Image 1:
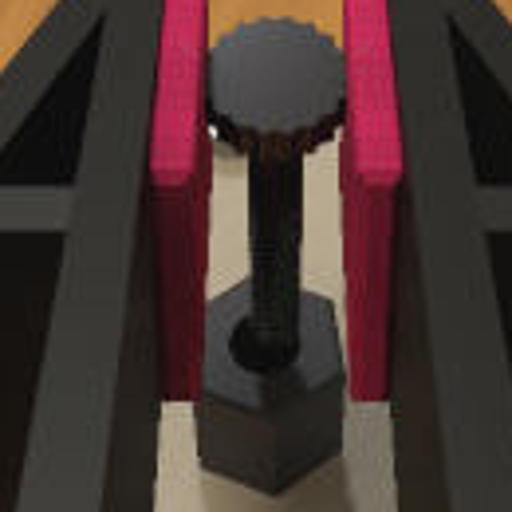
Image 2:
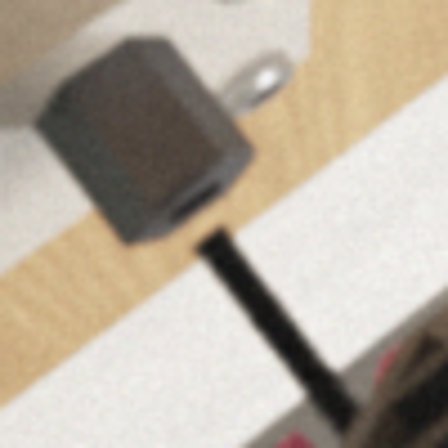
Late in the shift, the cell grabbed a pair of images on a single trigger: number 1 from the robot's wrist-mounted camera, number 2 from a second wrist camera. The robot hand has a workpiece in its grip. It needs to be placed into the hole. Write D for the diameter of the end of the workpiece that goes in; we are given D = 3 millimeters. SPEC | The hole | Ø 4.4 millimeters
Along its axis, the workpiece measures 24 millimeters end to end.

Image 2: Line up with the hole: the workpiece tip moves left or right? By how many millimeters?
Right, 0.6 mm
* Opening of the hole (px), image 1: (265, 342)
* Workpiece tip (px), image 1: (275, 326)
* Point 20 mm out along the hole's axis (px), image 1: (263, 149)
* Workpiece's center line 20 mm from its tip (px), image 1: (275, 127)
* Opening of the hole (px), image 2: (195, 203)
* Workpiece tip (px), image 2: (207, 236)
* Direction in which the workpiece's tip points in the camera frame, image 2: [-0.62, -0.76, 0.17]
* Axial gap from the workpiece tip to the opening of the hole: 2.2 mm
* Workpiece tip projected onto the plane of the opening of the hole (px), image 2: (187, 209)
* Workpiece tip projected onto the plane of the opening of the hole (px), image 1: (275, 344)
